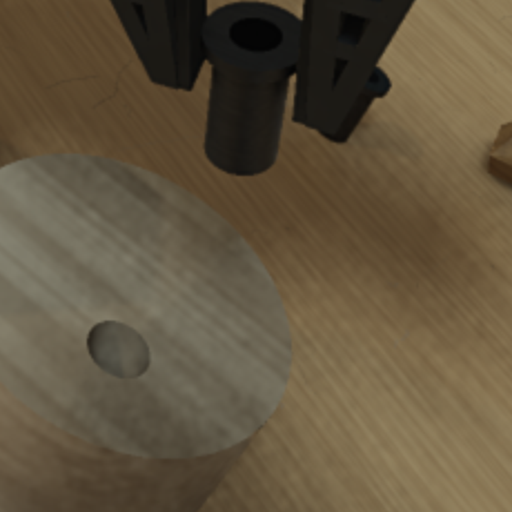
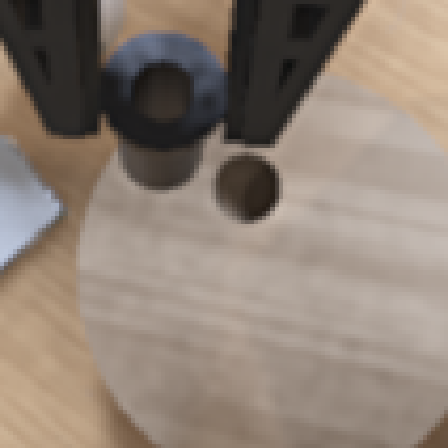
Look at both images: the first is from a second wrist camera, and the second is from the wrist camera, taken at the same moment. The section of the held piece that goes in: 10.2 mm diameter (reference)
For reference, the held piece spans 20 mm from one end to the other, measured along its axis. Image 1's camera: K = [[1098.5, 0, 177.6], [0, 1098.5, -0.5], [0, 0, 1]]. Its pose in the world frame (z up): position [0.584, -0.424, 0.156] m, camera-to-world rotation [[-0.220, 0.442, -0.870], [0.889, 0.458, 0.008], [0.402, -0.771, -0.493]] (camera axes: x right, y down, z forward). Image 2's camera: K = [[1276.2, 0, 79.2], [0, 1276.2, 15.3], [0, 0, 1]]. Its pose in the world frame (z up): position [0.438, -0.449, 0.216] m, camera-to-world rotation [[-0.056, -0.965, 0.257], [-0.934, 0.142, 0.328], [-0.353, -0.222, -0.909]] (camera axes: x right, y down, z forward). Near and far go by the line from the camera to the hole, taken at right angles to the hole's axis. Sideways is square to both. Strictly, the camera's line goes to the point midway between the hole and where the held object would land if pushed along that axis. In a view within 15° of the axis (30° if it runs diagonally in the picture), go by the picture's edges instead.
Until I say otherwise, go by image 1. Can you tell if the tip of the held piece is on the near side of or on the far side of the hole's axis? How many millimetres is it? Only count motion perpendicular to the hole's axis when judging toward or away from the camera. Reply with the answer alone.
0 mm

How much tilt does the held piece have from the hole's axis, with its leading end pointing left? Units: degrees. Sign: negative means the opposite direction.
-17

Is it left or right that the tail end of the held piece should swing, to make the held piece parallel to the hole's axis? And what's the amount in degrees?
17° right

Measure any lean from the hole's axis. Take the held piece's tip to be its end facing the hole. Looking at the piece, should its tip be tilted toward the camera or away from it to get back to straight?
toward

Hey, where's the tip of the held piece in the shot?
(240, 148)

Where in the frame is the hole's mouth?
(118, 349)

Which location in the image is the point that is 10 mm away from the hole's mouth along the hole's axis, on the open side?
(143, 308)

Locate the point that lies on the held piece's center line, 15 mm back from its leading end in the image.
(251, 66)

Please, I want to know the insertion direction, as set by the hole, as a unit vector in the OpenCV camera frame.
[-0.40, 0.77, 0.49]

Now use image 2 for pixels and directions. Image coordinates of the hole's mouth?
(246, 188)

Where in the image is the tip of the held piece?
(160, 151)

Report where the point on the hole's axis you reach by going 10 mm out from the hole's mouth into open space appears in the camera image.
(230, 181)

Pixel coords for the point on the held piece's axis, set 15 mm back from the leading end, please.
(162, 107)

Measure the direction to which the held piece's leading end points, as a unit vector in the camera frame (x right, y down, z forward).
[0.04, 0.42, 0.91]

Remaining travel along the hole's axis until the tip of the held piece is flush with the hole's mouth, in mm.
45 mm

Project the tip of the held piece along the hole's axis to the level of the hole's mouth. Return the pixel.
(247, 187)

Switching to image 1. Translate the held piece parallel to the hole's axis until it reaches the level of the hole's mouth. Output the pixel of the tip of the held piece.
(118, 349)
